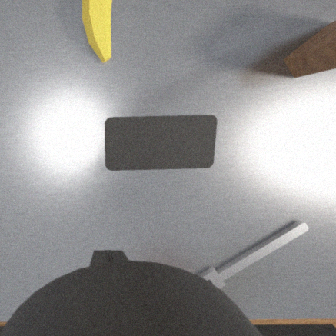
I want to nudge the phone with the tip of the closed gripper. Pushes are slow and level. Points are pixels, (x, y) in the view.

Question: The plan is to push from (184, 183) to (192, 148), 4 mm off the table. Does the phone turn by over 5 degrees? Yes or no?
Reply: Yes
